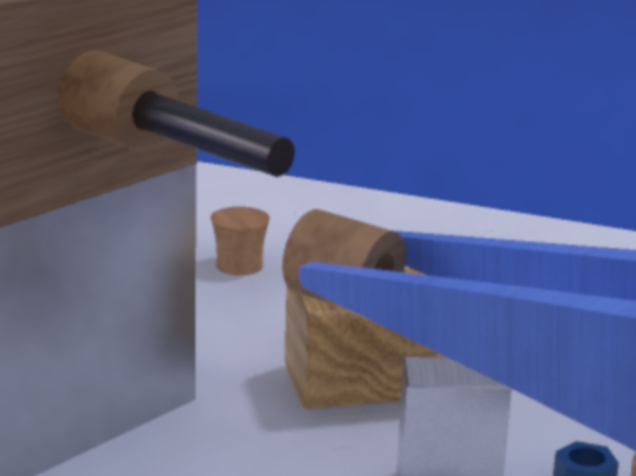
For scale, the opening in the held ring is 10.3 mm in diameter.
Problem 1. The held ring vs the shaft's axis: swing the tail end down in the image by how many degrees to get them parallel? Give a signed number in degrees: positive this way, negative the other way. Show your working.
Leading end at (306, 250)
10 mm back along its center line: (341, 261)
If it were straight, that would be at (338, 262)
The difference has a component of 2.4 px up in the image
At about 4.23 px/mm, that's 2.4 / 4.23 = 0.6 mm
Its tail end leans asin(0.6 / 10) = 3° that way, so its leading end points down in the image
Final answer: 3
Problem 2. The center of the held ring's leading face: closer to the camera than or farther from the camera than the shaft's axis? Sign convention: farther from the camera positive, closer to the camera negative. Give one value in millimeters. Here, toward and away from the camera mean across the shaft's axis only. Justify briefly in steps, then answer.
Leading end at (306, 250), shaft at (280, 157)
Gap along the axis ≈ 8.0 mm
Pushed straight on, it lands at (282, 241)
Its miss has a component of 30.0 px farther from the camera
Scale that way ≈ 2.65 px/mm
Offset = 30.0 / 2.65 = 11.3 mm
Final answer: 11.3
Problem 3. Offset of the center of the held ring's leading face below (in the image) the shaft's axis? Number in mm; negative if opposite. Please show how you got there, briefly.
Leading end at (306, 250), shaft at (280, 157)
Gap along the axis ≈ 8.0 mm
Pushed straight on, it lands at (282, 241)
Its miss has a component of 78.1 px down in the image
Scale that way ≈ 4.19 px/mm
Offset = 78.1 / 4.19 = 18.6 mm
Final answer: 18.6
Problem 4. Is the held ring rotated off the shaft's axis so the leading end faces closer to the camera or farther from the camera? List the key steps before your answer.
Leading end at (306, 250)
10 mm back along its center line: (341, 261)
If it were straight, that would be at (338, 262)
The difference has a component of 3.0 px farther from the camera
At about 2.5 px/mm, that's 3.0 / 2.5 = 1.2 mm
Its tail end leans asin(1.2 / 10) = 7° that way, so its leading end points closer to the camera
Final answer: Closer
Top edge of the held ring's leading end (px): (319, 209)
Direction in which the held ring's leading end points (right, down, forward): [-0.87, -0.26, 0.42]
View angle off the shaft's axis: 51°
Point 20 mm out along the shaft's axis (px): (345, 180)
